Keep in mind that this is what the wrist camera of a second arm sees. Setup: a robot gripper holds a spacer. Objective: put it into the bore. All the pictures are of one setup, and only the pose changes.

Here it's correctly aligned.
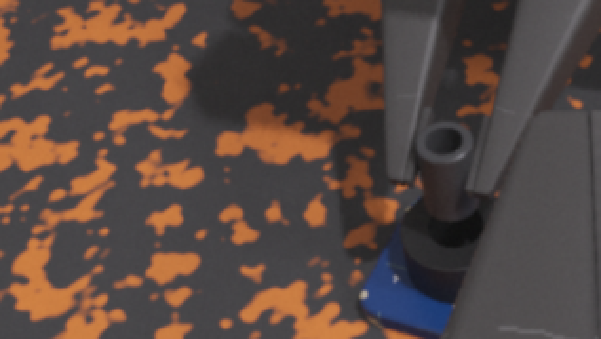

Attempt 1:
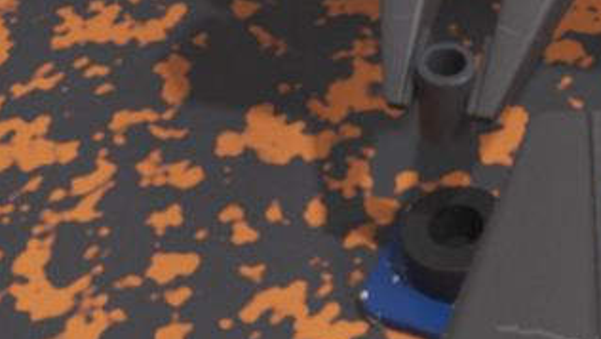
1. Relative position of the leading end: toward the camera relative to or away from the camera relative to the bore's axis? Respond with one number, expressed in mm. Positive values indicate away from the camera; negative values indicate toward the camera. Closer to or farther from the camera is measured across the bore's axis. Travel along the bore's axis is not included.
2.2
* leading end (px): [446, 126]
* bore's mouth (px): [455, 225]
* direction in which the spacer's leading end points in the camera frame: [-0.04, 0.67, 0.74]

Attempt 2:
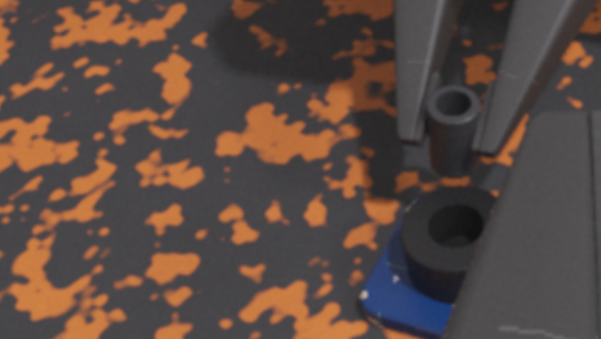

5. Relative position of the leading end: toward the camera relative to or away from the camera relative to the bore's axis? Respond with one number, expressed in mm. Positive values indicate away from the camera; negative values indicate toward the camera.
18.5
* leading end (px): [455, 160]
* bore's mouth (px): [455, 225]
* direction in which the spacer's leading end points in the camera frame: [-0.02, 0.69, 0.73]

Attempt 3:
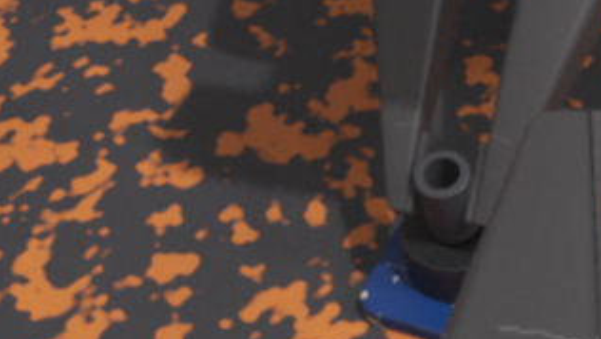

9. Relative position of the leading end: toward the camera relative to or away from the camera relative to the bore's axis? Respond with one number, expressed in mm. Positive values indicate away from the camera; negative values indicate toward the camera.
-0.1
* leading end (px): [454, 219]
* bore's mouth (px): [455, 225]
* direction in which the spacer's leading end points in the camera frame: [0.09, 0.57, 0.82]

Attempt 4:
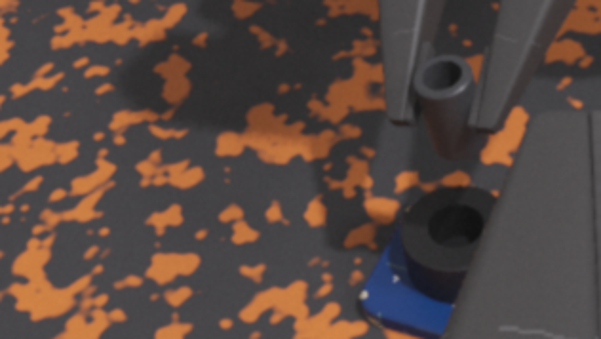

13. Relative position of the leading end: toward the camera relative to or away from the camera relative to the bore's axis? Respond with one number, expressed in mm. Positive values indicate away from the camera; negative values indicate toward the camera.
-1.9
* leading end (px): [461, 138]
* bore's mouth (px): [455, 225]
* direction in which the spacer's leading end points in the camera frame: [0.16, 0.67, 0.73]

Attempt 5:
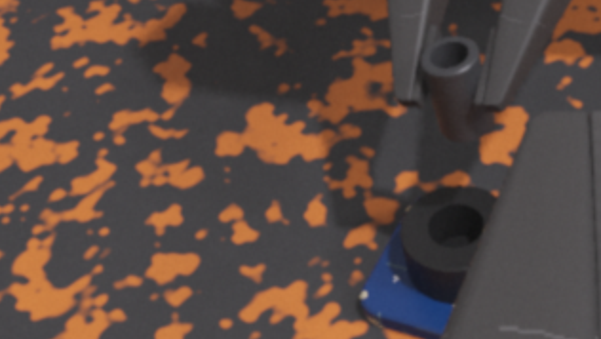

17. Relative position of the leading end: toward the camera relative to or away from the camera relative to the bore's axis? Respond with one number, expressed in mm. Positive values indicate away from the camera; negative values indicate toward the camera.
3.5
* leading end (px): [467, 122]
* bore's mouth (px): [455, 225]
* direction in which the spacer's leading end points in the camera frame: [0.16, 0.71, 0.68]

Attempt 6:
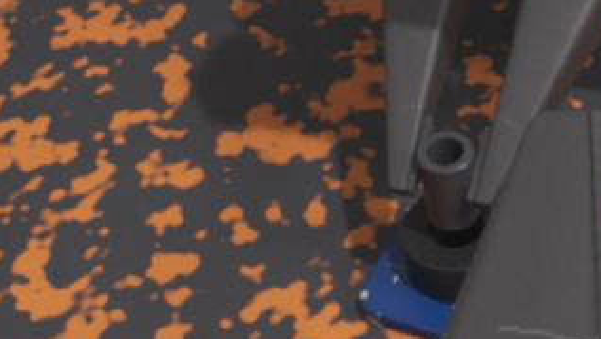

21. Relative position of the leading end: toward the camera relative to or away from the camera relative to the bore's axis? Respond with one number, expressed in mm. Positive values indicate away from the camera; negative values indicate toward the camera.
0.1
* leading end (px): [453, 209]
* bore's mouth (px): [455, 225]
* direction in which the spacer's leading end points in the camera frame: [0.05, 0.70, 0.72]

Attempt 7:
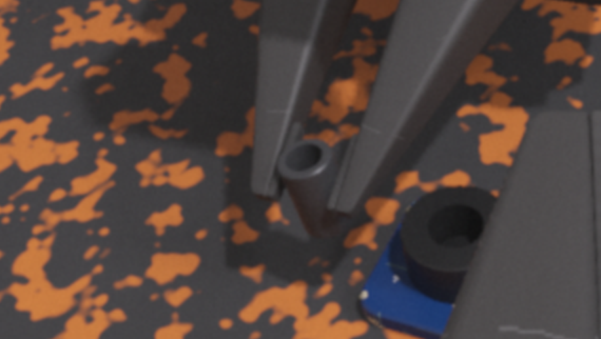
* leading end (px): [330, 217]
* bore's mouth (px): [455, 225]
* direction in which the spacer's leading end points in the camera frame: [0.19, 0.72, 0.67]
